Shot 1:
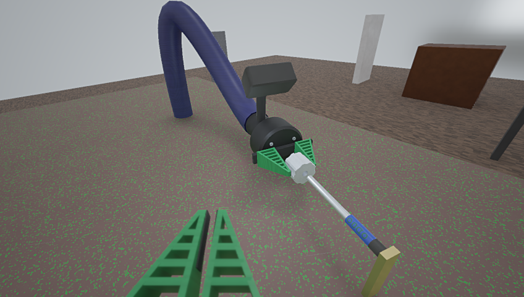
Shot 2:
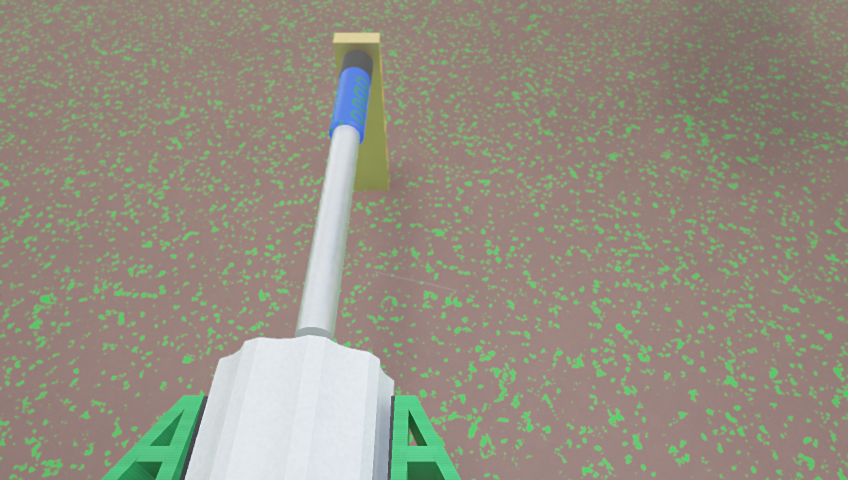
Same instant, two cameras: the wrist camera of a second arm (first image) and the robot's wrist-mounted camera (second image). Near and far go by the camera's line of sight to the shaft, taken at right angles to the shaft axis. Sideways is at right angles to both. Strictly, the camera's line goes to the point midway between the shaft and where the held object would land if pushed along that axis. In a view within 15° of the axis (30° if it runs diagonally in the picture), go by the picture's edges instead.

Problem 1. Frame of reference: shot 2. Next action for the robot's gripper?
It's lined up and straight, so push it straight on.
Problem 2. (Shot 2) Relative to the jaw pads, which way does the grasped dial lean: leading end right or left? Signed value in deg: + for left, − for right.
0
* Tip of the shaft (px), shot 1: (309,177)
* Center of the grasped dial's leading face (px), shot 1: (305,173)
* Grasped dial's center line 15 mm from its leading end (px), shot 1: (298,166)
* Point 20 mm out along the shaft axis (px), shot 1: (299,168)
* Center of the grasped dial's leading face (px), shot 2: (307,379)
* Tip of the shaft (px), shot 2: (314,337)
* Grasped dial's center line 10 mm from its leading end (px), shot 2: (298,436)
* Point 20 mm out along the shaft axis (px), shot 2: (296,446)
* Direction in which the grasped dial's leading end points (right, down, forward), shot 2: [0.00, -0.74, 0.67]
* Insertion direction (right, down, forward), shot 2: [0.00, -0.74, 0.67]
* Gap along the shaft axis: 8.4 mm
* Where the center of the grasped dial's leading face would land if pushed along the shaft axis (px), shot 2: (314,337)
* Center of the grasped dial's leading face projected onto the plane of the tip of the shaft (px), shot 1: (309,177)
